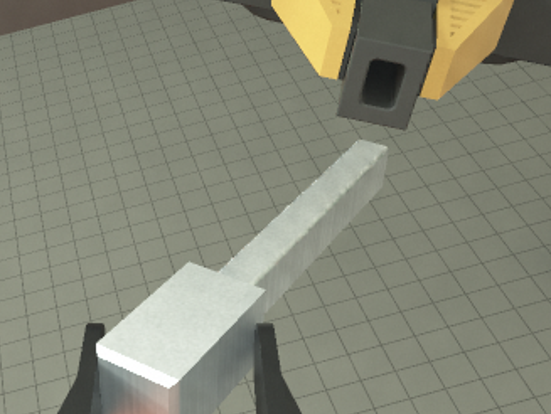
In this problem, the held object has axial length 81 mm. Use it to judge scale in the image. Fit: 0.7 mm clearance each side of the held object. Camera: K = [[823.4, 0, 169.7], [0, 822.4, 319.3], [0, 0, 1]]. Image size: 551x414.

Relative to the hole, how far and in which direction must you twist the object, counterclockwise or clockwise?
Twist it 7° clockwise.

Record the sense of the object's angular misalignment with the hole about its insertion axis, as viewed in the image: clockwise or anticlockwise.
anticlockwise

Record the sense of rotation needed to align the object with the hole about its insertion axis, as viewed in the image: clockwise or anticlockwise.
clockwise

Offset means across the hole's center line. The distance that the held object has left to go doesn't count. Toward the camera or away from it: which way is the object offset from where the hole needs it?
Away

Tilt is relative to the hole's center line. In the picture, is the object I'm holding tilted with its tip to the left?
No

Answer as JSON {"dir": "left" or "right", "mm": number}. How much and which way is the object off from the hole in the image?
{"dir": "left", "mm": 1.0}

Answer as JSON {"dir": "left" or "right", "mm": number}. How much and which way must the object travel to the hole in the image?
{"dir": "right", "mm": 1.0}

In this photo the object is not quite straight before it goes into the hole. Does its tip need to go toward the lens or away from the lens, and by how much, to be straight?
Toward the lens, 3°

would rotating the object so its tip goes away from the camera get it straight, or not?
no

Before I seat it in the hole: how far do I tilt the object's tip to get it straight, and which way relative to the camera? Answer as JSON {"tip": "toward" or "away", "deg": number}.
{"tip": "toward", "deg": 3}
